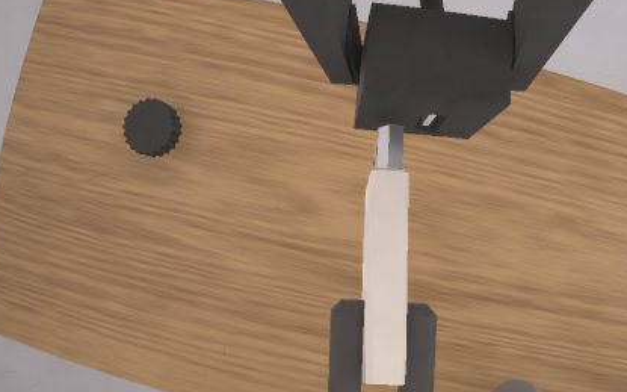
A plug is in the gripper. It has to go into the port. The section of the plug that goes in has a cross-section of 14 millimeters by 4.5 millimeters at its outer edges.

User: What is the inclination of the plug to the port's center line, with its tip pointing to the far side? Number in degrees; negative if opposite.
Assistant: 10
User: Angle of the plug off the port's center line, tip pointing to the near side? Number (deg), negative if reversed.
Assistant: -10
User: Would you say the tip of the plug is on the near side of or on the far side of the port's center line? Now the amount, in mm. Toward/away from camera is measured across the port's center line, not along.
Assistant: near side, 2.4 mm
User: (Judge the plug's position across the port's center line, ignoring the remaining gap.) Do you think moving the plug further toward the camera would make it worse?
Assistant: Yes
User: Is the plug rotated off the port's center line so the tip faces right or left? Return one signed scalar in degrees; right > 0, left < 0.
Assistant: -2
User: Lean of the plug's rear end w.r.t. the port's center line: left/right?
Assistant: right
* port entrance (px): (429,123)
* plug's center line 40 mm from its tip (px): (382,346)
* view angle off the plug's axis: 69°
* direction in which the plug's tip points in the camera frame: [0.00, -0.97, 0.24]
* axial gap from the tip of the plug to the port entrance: 3.9 mm
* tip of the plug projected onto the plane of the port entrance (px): (389,117)
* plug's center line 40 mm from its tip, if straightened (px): (375,344)
